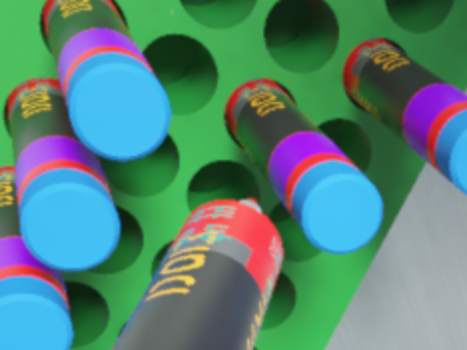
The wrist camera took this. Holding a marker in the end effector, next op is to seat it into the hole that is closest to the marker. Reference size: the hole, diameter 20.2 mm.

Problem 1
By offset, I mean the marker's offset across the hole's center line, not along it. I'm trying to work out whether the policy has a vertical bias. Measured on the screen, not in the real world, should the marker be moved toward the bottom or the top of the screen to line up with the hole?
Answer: Top
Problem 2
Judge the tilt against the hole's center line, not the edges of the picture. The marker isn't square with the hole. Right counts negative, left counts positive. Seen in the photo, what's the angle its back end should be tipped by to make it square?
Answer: -22°
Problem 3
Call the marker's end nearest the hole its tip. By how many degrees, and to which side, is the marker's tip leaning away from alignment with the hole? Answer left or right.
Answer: 22 degrees, right
